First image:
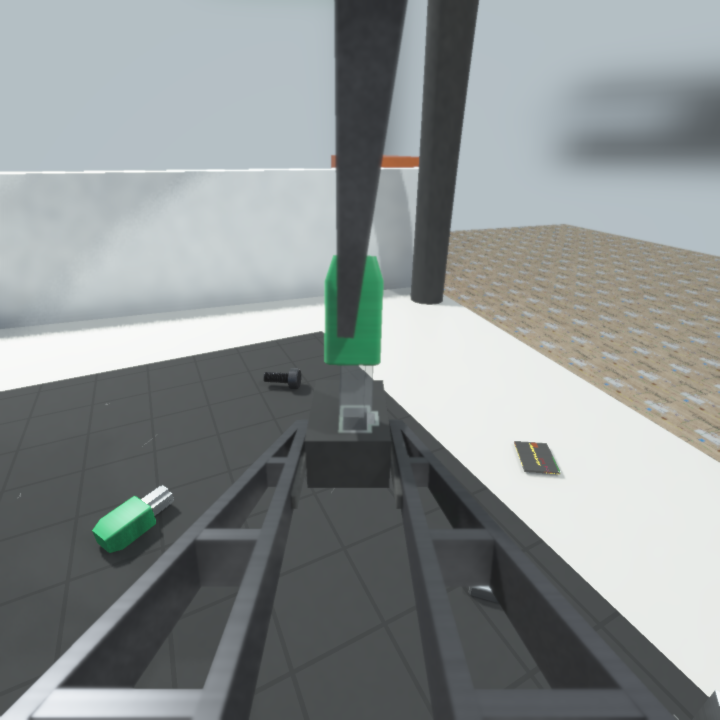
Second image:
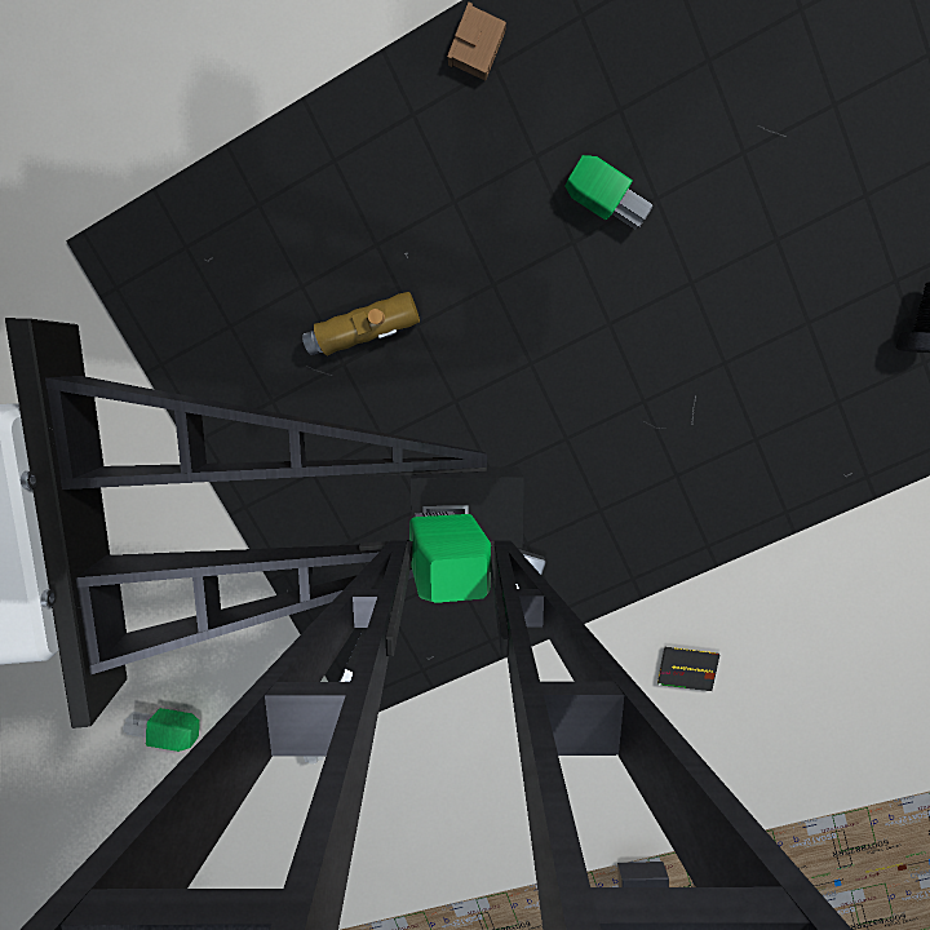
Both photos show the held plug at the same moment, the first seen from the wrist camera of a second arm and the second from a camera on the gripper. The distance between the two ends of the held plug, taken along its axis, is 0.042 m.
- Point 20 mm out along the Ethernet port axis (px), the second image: (444, 541)

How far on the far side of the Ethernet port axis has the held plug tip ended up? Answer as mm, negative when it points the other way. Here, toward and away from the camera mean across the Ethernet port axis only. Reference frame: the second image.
0

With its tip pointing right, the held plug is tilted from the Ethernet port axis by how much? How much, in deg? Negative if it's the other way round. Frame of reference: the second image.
-11

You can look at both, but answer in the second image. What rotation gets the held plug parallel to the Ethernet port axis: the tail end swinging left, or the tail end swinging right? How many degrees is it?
Left, 11°
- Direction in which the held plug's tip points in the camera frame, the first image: [-0.02, 0.97, 0.24]

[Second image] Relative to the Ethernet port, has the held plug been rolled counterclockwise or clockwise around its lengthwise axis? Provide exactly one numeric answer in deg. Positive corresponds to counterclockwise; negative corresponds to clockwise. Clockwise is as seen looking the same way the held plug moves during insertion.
0

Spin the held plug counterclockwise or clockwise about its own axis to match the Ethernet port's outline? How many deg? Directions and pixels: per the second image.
0°
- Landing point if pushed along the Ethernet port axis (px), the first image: (352, 425)
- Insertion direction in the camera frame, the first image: [0.00, 0.91, 0.41]
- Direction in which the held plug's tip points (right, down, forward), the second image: [-0.18, -0.20, 0.96]
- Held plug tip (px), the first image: (352, 409)
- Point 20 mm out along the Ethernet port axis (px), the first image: (355, 356)
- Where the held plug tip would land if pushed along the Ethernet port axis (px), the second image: (435, 517)
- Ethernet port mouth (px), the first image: (355, 418)
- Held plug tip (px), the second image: (434, 522)
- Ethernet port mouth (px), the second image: (445, 519)
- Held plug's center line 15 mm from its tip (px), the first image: (353, 357)

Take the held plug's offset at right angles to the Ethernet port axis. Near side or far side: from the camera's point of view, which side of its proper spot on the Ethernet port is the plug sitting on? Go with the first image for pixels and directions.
Near side
